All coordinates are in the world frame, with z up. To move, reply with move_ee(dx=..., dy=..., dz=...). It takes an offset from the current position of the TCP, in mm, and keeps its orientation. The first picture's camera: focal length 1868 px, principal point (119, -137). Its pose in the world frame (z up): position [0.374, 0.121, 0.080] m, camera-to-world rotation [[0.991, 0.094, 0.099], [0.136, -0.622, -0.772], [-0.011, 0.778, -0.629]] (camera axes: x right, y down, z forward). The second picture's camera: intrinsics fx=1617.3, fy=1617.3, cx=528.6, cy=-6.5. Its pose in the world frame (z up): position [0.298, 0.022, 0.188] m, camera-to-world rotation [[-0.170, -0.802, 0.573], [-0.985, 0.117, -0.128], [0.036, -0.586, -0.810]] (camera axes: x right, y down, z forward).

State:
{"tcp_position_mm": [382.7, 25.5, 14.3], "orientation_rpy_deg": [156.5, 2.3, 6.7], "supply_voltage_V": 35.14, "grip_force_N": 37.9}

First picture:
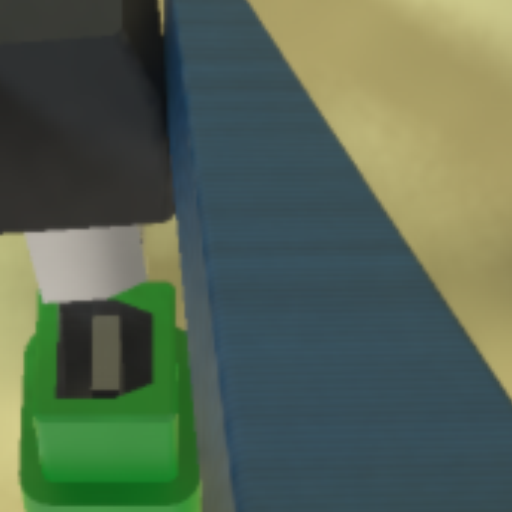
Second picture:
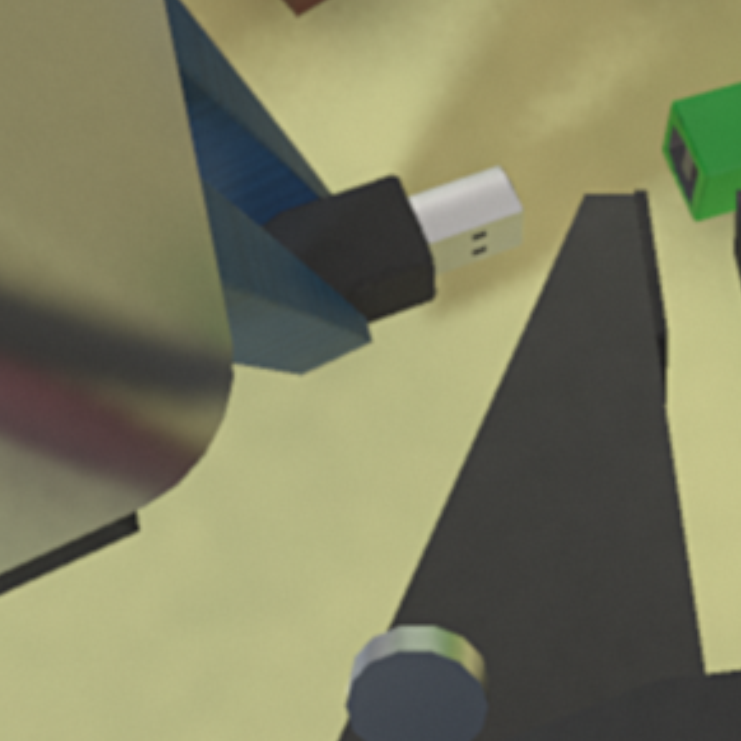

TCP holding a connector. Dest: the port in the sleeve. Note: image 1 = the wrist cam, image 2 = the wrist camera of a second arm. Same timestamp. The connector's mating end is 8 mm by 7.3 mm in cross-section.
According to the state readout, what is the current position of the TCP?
[382.7, 25.5, 14.3]

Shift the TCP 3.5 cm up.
move_ee(dx=0.0, dy=0.0, dz=35.0)

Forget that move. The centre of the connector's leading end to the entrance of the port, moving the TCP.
move_ee(dx=3.6, dy=-21.8, dz=-2.6)
